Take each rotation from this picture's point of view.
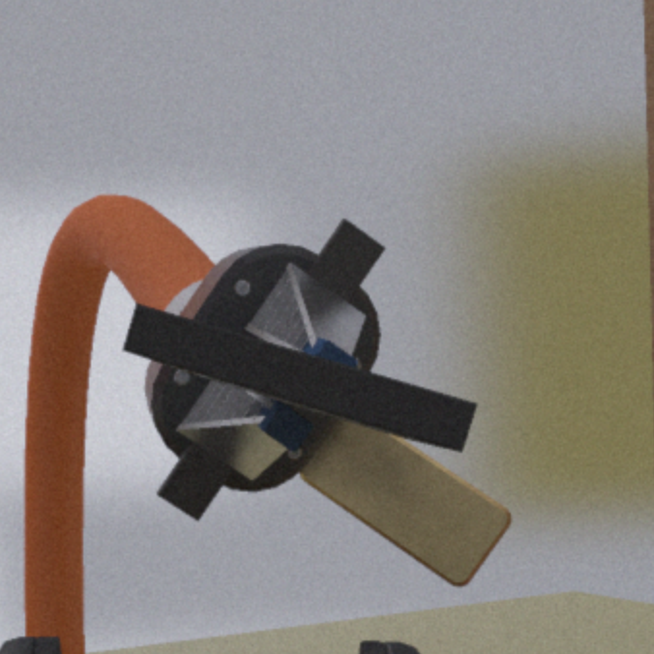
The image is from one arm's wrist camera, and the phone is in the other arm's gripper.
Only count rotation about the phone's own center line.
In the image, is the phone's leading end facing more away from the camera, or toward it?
Toward
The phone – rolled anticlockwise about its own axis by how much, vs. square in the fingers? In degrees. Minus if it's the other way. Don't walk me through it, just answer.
17.5
